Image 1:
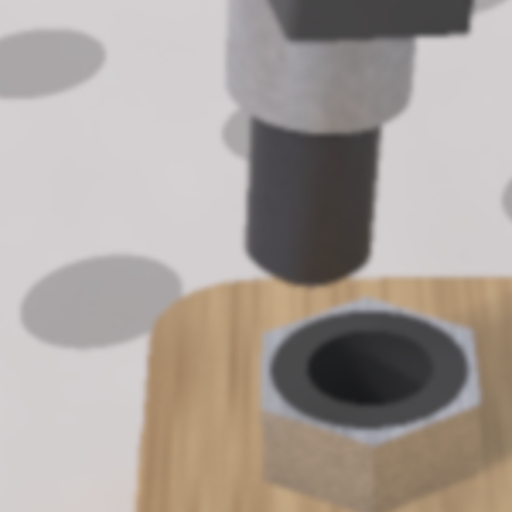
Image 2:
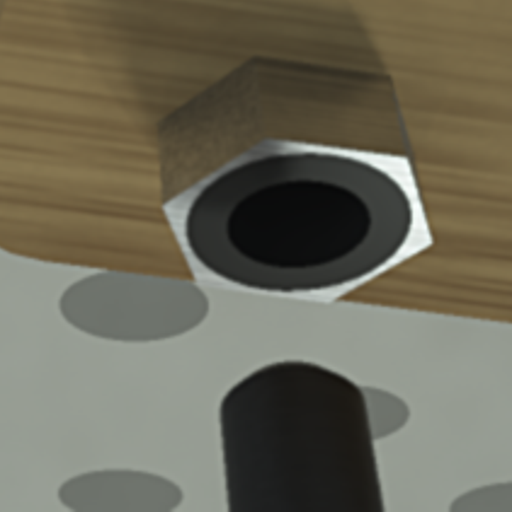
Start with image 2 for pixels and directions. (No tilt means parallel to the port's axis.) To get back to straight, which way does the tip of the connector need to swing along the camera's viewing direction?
Toward the camera

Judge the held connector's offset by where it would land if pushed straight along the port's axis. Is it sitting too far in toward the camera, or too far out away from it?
Too far out away from it

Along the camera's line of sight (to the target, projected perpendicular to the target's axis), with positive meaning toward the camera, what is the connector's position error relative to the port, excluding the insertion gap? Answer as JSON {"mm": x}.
{"mm": -3.9}

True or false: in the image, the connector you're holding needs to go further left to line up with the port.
False
